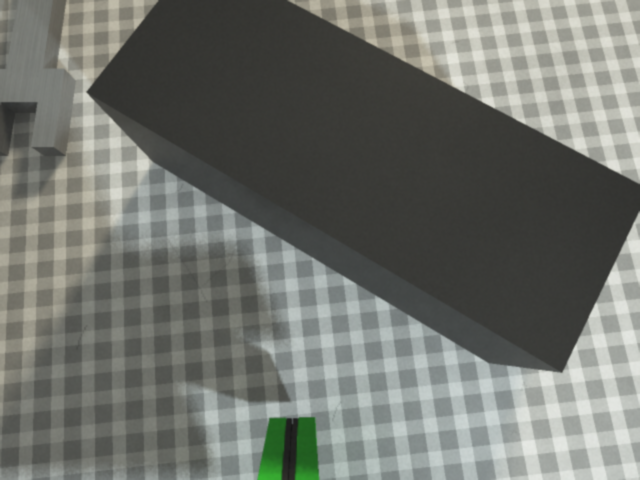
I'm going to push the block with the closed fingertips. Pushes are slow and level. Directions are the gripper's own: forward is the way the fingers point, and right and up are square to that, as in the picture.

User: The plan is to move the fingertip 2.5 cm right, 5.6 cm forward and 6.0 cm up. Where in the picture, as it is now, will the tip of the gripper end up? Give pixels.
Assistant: (367, 170)

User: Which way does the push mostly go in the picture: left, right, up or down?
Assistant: up

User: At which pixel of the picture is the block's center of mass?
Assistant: (353, 173)

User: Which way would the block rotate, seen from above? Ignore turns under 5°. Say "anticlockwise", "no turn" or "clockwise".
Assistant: anticlockwise

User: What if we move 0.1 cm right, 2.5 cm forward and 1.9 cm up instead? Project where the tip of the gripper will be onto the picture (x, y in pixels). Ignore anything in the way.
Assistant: (298, 323)

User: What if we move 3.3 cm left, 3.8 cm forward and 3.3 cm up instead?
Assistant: (196, 267)

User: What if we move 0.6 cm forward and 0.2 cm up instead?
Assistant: (293, 406)

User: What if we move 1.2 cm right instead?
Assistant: (333, 427)
